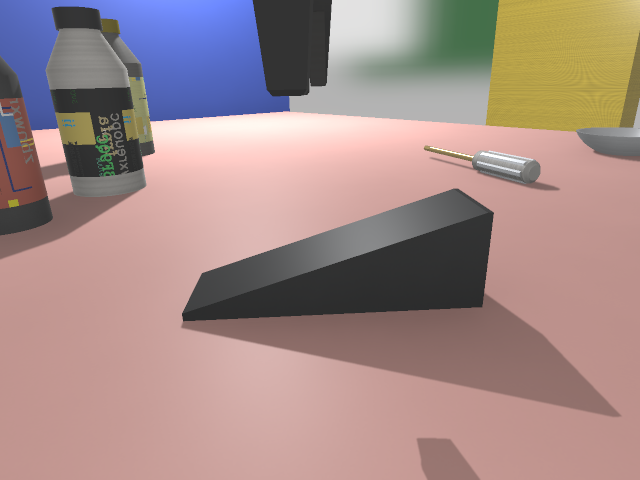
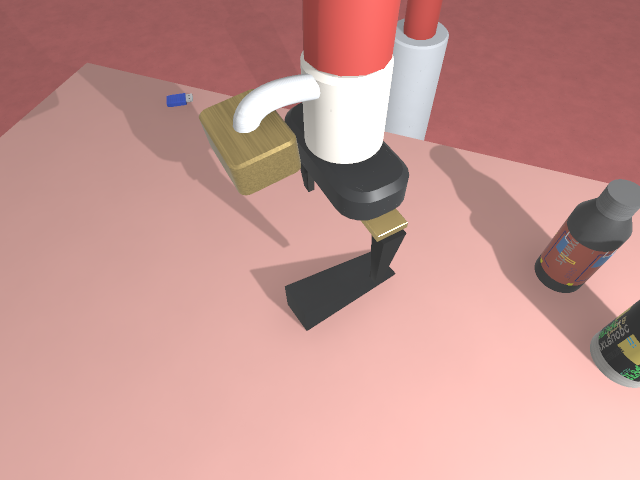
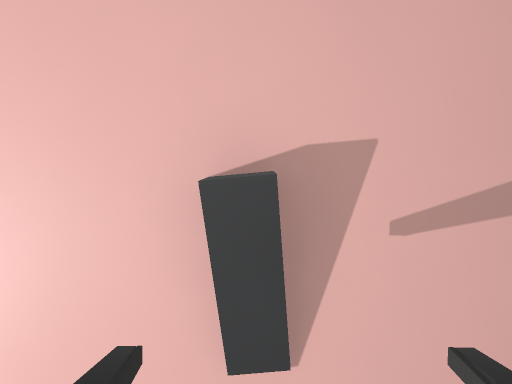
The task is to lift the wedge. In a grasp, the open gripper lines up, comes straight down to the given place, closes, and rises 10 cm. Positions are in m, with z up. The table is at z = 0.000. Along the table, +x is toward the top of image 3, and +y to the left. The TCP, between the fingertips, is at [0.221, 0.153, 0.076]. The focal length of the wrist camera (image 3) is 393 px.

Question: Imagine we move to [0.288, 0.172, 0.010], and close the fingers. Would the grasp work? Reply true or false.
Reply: false

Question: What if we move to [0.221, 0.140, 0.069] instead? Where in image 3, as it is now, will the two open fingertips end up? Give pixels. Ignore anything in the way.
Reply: [185, 344] and [475, 345]
